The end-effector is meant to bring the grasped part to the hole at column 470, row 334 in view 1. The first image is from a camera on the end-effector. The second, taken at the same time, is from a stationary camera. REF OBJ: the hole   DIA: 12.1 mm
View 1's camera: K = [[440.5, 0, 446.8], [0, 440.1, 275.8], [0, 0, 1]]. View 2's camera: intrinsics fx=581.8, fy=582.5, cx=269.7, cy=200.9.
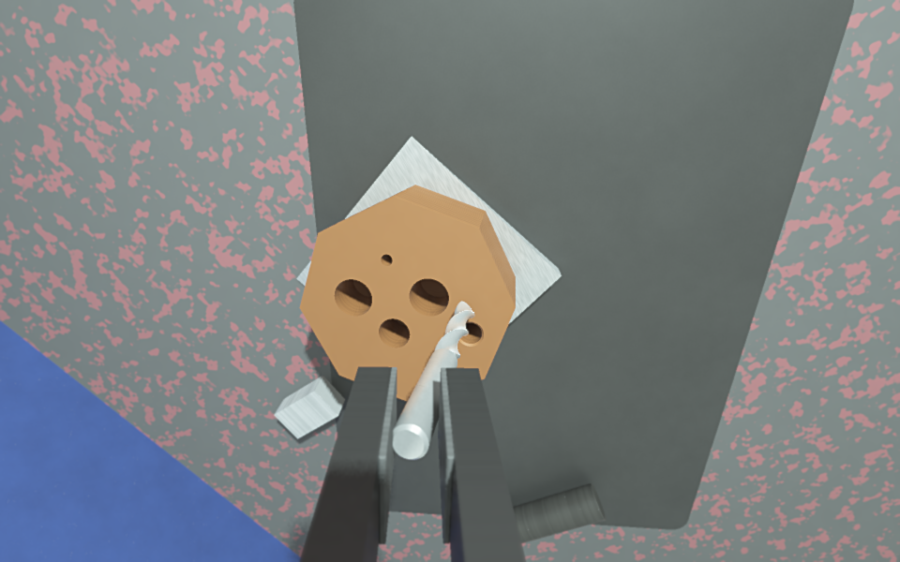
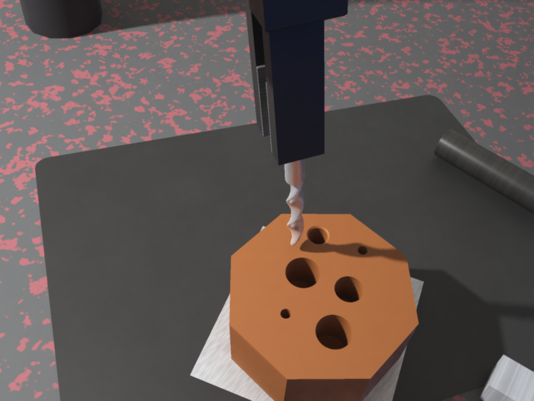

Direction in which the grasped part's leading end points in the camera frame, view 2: [0.04, 0.55, 0.83]
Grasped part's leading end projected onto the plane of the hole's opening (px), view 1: (467, 305)
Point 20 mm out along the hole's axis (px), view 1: (466, 352)
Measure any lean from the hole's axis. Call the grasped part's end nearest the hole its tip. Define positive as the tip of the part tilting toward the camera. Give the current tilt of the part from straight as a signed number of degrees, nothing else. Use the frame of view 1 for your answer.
-5
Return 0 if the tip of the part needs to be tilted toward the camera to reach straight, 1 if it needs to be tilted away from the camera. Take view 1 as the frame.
0
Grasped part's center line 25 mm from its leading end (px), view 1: (459, 326)
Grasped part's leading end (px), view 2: (295, 239)
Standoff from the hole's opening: 5.8 mm
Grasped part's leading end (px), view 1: (466, 309)
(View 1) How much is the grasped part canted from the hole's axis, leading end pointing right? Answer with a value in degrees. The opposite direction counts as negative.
2
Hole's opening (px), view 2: (318, 235)
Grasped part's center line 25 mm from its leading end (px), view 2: (295, 217)
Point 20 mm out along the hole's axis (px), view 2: (321, 216)
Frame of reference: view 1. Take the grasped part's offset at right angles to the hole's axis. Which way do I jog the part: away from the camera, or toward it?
away
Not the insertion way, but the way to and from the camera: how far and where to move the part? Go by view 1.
15.3 mm farther from the camera
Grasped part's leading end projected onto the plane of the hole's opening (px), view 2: (295, 244)
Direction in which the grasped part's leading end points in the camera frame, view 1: [0.17, -0.22, 0.96]
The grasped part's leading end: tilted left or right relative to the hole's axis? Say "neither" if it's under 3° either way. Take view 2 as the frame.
Right
